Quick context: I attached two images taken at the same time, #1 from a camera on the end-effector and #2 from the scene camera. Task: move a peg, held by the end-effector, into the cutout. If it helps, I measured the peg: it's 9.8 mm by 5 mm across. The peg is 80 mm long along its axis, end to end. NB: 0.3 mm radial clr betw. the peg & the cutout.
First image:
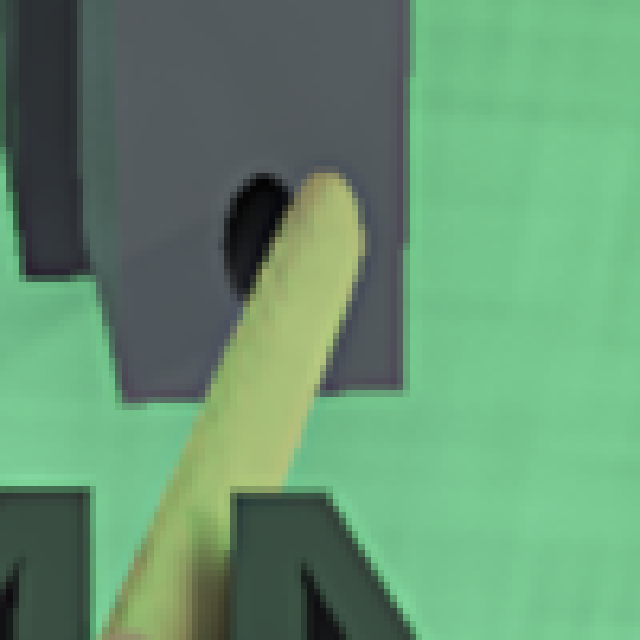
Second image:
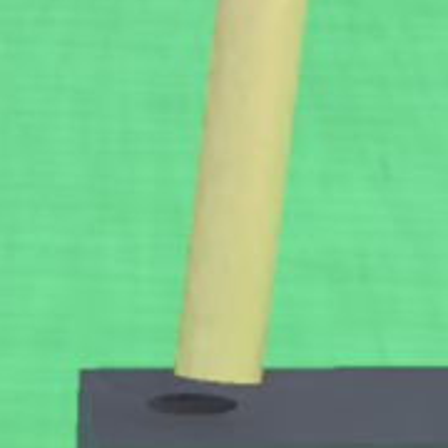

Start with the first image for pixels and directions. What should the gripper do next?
Tilt the peg's back end 12° right and 10° away from the camera, pivoting on its tip. Shift the peg 4.0 mm left and 0.8 mm away from the camera. Then guide it straight in.
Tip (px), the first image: [324, 241]
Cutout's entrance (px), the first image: [262, 243]
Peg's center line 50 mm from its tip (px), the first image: [223, 496]
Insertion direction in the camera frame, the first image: [-0.11, -0.33, 0.94]
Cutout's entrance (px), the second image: [192, 404]
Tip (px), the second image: [217, 377]
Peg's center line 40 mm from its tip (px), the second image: [258, 23]
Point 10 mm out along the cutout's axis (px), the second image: [196, 324]
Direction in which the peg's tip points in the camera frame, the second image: [-0.08, 0.99, 0.13]
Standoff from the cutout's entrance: 5.0 mm
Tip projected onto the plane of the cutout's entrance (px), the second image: [214, 417]
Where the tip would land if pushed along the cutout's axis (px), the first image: [313, 214]
